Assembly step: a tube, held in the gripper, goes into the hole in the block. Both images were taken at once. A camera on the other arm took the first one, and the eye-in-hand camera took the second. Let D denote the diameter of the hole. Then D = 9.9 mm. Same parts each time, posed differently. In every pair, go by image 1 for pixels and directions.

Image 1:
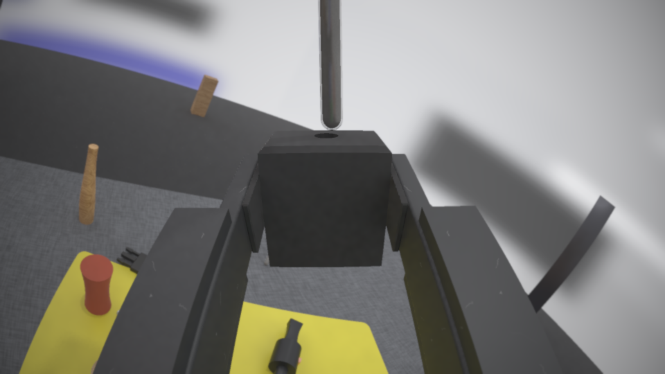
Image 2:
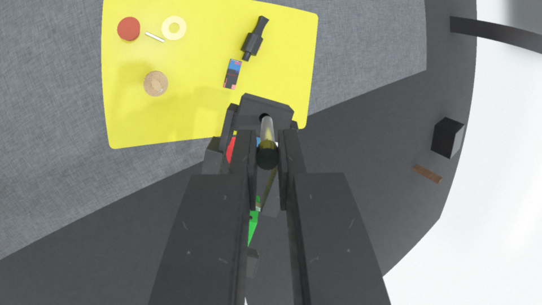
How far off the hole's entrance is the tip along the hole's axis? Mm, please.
2.4 mm

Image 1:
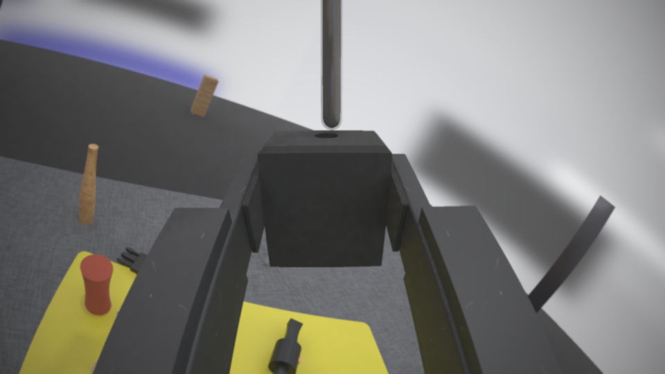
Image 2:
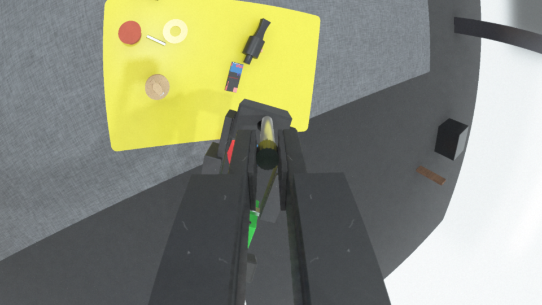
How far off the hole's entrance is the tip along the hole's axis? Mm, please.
1.3 mm

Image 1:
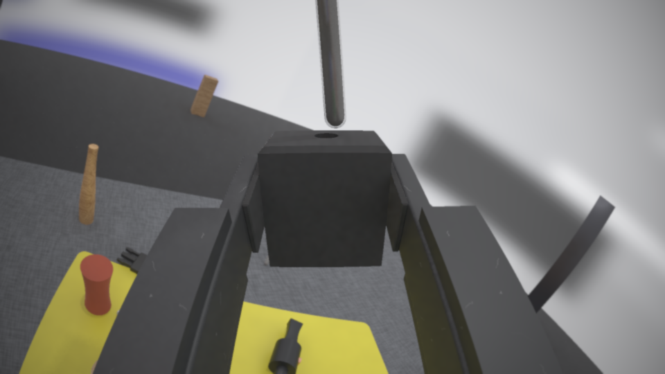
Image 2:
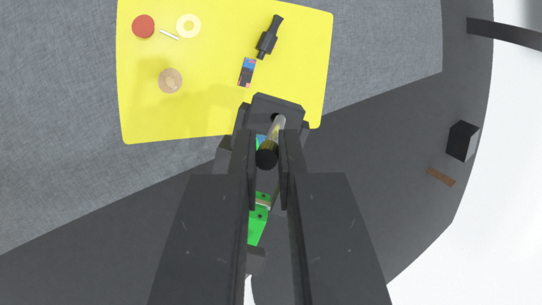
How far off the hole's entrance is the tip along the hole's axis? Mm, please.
2.9 mm
